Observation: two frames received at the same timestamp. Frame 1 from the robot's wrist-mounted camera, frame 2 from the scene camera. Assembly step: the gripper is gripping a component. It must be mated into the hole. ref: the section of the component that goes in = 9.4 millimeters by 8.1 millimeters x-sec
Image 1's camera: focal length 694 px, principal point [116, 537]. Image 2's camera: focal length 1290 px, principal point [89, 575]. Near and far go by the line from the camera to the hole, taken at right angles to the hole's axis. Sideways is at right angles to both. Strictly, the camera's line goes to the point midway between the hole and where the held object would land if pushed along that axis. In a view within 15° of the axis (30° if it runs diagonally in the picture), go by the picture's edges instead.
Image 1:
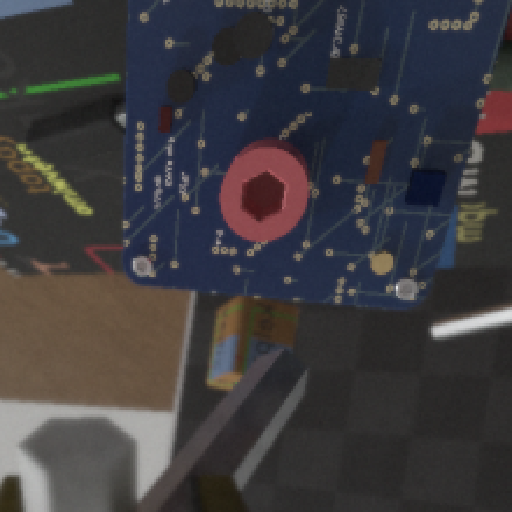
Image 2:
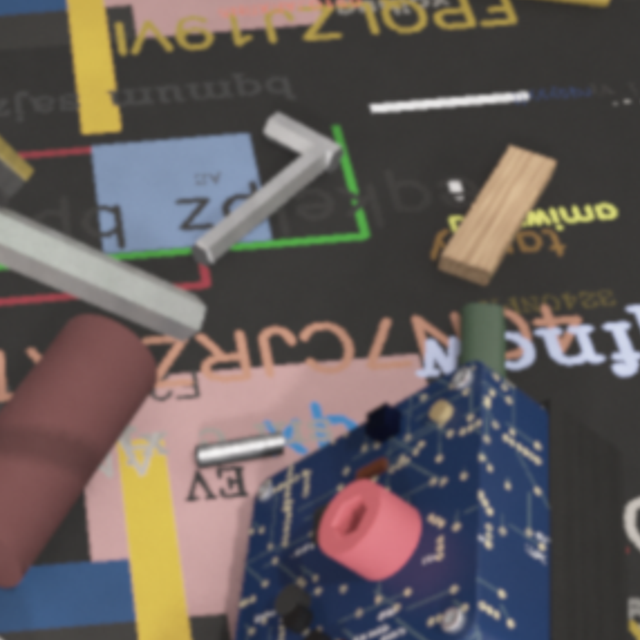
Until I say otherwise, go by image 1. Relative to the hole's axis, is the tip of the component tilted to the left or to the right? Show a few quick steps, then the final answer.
Tip at [281, 374]
30 mm back along its center line: [212, 468]
If it were straight, that would be at [272, 472]
The difference has a component of 60.2 px to the left
At about 7.91 px/mm, that's 60.2 / 7.91 = 7.6 mm
Its tail end leans asin(7.6 / 30) = 15° that way, so its tip points to the right
=> right
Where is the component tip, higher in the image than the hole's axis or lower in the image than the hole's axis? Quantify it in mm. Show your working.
Tip at [281, 374], hole at [263, 196]
Gap along the axis ≈ 58.0 mm
Pushed straight in, it lands at [292, 267]
Its miss has a component of 69.8 px toward the bottom of the picture
Scale that way ≈ 4.89 px/mm
Offset = 69.8 / 4.89 = 14.3 mm
=> lower, 14.3 mm
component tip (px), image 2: [191, 320]
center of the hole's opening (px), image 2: [349, 517]
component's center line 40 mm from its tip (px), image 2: [21, 244]
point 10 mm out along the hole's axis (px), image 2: [315, 496]
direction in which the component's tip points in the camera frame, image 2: [0.79, 0.22, 0.57]
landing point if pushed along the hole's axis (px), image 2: [400, 460]
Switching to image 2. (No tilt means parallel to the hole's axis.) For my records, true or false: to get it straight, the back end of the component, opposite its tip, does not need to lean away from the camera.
False
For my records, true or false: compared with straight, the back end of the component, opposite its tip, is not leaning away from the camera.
True
